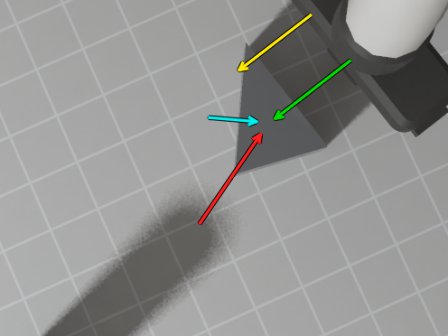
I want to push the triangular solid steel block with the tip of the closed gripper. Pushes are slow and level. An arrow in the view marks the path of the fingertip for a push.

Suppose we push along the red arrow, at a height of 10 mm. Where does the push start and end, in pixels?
From (200, 223) to (260, 134)

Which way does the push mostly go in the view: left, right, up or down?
up

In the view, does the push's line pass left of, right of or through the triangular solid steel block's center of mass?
Through it

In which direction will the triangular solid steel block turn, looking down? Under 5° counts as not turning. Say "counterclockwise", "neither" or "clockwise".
neither
